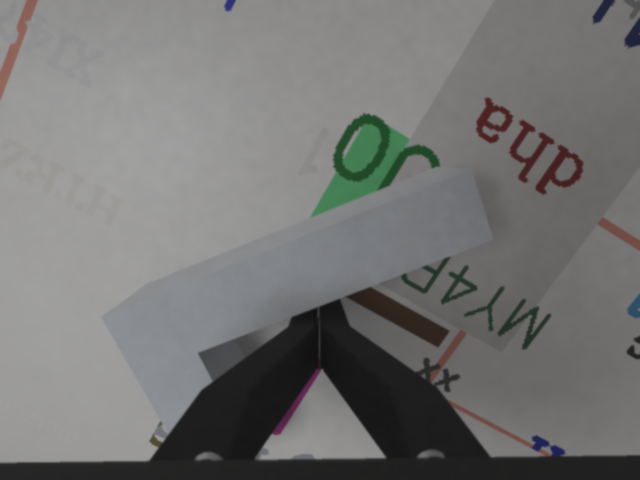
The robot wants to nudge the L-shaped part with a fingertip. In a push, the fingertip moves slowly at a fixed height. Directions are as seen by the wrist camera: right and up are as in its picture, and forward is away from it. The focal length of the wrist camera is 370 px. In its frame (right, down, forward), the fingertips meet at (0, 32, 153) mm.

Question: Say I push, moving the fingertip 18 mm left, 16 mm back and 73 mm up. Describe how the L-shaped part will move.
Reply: It slides, and turns counterclockwise by about 35° (seen from above).

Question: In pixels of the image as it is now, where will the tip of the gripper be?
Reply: (270, 129)

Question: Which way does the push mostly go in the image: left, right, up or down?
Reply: up

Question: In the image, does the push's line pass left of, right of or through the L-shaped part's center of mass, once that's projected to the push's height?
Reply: Right of it

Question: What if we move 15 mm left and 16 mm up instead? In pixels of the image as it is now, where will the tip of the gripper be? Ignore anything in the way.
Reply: (283, 279)
